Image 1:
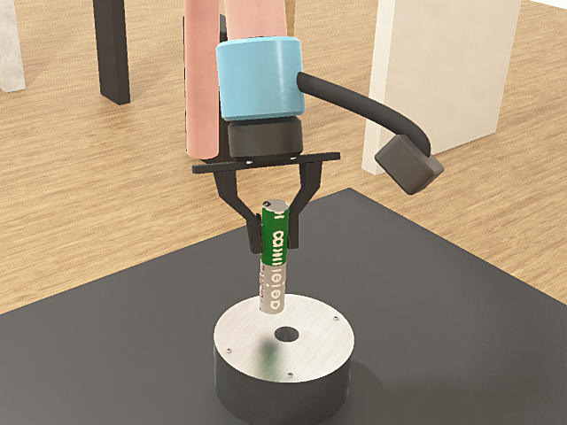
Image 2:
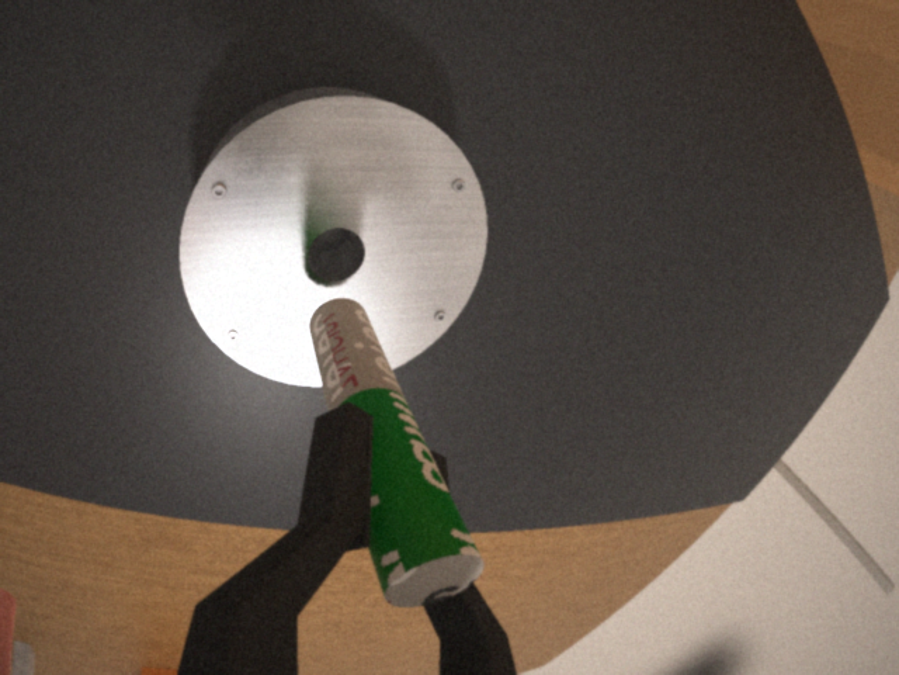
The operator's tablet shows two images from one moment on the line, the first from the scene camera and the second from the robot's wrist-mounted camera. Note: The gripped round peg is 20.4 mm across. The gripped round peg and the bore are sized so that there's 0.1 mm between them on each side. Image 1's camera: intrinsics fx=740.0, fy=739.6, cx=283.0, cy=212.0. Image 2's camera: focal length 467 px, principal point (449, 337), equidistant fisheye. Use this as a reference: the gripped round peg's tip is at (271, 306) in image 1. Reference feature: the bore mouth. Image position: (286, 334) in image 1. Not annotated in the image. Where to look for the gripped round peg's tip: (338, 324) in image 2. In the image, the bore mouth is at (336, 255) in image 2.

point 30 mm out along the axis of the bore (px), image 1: (288, 304)
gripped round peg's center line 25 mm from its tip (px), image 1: (272, 281)
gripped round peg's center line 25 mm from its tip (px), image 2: (353, 369)
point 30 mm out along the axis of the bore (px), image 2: (352, 295)
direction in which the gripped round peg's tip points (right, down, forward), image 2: [-0.36, -0.54, 0.76]
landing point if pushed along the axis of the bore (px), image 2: (329, 296)
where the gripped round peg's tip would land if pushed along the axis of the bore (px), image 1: (270, 326)
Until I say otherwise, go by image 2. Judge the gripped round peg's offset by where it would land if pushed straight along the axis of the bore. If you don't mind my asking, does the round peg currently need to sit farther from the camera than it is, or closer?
closer
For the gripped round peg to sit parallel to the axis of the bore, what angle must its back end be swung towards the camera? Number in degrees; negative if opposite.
0
